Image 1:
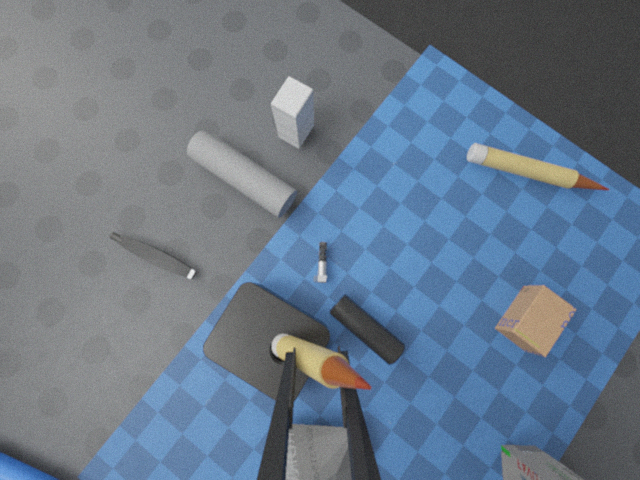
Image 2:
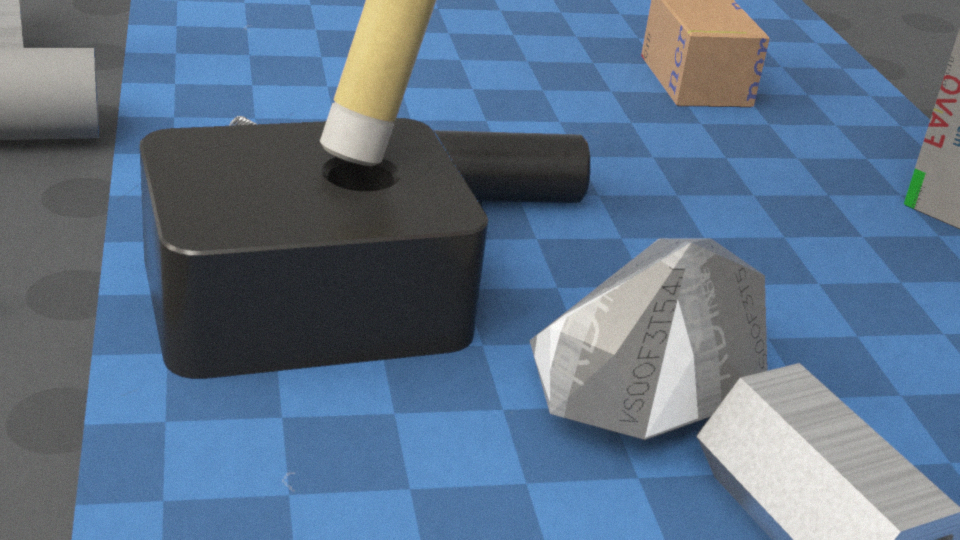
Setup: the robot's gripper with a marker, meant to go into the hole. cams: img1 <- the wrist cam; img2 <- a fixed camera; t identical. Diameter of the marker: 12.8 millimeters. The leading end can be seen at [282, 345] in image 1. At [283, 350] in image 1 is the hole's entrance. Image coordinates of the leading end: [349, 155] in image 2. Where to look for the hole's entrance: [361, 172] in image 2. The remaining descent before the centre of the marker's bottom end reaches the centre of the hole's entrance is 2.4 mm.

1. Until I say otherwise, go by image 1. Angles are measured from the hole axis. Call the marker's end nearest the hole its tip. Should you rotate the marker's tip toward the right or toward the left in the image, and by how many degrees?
Toward the right, 22°
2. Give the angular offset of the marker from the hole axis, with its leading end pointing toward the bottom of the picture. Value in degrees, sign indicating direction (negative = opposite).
0
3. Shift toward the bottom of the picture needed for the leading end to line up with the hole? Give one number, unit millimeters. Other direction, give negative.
+3.3
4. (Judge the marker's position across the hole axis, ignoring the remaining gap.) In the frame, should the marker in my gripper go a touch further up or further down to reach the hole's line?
down
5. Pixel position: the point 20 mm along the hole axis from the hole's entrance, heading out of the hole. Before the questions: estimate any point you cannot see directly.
[279, 356]
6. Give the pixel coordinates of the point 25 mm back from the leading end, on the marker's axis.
[296, 351]
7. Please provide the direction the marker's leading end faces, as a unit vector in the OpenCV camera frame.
[-0.38, 0.14, 0.91]
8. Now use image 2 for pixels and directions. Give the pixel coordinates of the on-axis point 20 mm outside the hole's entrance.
[367, 79]
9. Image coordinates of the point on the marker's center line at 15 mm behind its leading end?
[373, 84]
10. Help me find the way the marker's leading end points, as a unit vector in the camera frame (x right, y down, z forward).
[-0.33, 0.91, 0.24]
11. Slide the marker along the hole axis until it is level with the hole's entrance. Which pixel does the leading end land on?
[348, 166]
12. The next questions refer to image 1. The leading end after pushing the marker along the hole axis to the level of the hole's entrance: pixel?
[282, 344]
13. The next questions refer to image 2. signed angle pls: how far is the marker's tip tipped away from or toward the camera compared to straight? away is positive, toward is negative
-16°
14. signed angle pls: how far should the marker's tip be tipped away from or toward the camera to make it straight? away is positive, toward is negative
+16°
